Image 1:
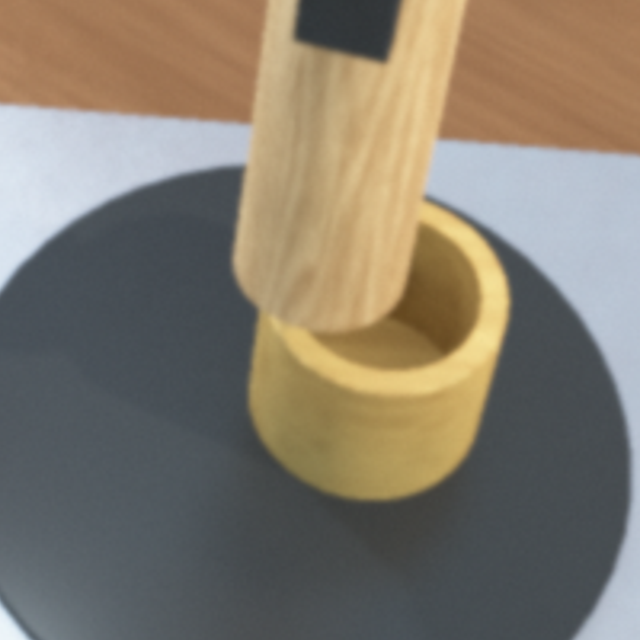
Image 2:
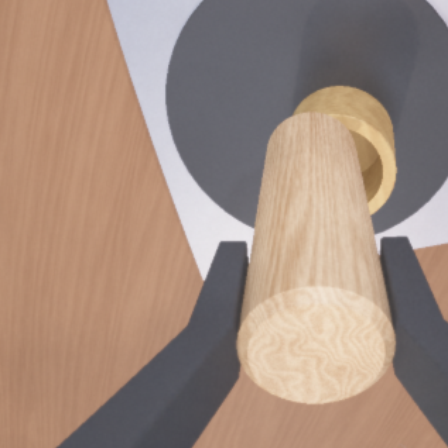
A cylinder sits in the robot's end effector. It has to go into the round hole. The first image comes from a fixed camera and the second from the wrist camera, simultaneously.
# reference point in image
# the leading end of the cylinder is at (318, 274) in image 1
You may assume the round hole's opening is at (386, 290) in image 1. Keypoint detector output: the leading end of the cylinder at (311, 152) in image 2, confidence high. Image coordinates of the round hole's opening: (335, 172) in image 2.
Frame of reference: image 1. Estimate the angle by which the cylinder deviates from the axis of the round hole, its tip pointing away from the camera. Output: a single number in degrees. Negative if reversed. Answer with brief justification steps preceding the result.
If it were straight, the cylinder would be seen about 36° from end-on
It's seen about 42° from end-on
Its tail end leans 42 - 36 = 6° away from the camera, so its tip points towards the camera
=> -6
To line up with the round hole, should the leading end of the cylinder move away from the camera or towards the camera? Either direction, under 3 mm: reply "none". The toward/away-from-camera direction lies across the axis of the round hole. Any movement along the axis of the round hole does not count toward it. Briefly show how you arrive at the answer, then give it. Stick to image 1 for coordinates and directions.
Image 1: tip at (318, 274), round hole at (386, 290)
Image 2: tip at (311, 152), round hole at (335, 172)
Let g be the gap along the axis, d the offset away from image 1's camera, and s the offset to the right in image 1
s ≈ -11.2 mm
In image 1 it looks 0.3 mm out along the axis: 0.59 g + 0.81 d + 0.02 s = 0.3
In image 2 it looks -8.3 mm across the axis (right is positive): 0.97 d + 0.23 s = -8.3
Solving: g = 9.0 mm, d = -5.9 mm
=> Away
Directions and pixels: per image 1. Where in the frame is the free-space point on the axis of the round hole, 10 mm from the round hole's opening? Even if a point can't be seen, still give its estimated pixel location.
(394, 254)
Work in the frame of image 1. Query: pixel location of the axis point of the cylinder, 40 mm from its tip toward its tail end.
(349, 94)
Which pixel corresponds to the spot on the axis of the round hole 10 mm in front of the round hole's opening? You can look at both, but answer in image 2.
(333, 185)
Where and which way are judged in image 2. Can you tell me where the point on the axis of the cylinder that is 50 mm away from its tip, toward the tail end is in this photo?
(313, 232)
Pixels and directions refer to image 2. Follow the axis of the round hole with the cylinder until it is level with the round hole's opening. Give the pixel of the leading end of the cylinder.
(314, 141)
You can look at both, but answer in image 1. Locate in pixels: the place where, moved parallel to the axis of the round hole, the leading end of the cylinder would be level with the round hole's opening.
(313, 306)
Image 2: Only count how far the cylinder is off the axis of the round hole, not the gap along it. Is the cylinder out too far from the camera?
No
